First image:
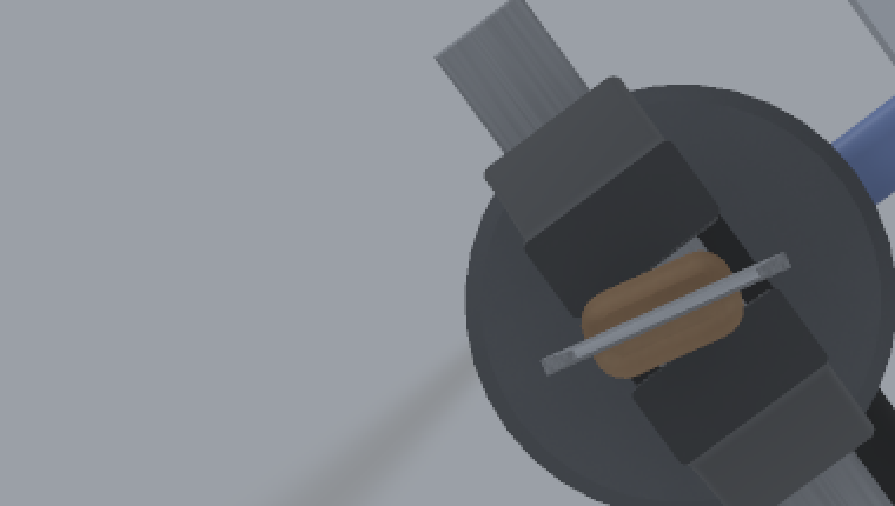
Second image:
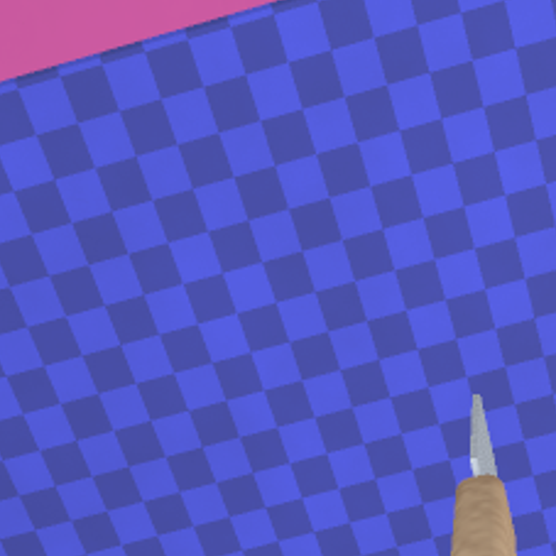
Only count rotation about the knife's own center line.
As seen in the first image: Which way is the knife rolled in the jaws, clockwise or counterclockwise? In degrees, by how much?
clockwise, 12 degrees
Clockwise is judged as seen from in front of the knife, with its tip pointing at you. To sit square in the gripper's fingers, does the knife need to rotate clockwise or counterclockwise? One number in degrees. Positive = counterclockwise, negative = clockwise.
12
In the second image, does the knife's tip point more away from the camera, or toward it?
away
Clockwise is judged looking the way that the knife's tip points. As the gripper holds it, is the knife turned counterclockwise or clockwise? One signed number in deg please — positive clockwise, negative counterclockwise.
-12
